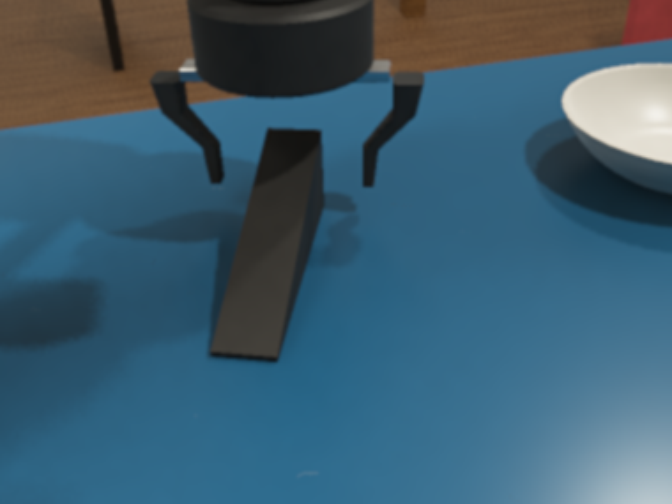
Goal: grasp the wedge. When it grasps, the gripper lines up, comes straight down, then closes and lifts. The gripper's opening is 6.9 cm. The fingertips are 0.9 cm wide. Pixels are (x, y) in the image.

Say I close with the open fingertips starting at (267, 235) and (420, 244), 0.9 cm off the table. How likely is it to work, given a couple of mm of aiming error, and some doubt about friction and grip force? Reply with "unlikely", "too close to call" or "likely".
unlikely
